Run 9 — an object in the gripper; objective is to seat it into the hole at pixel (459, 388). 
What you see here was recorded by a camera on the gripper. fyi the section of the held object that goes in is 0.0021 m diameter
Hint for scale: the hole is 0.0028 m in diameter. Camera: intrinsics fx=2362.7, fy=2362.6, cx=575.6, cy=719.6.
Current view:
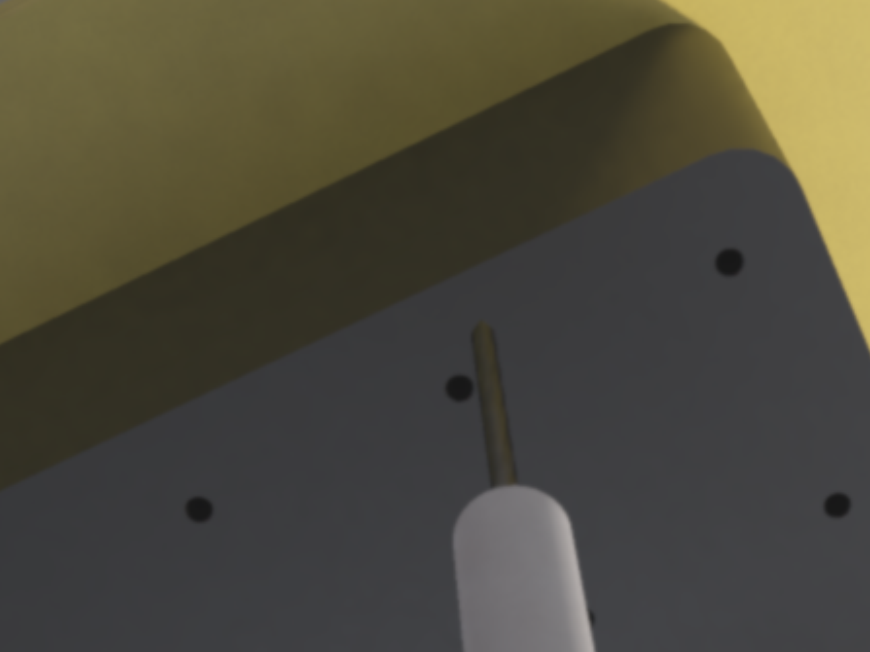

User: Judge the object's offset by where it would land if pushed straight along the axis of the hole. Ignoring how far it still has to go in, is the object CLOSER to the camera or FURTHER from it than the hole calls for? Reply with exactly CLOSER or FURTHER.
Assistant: CLOSER

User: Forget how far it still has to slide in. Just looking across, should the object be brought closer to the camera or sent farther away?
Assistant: farther away

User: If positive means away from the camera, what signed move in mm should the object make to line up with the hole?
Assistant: +15.9 mm

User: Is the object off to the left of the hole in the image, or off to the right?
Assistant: It's off to the right.

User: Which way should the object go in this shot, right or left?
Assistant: It should go left.
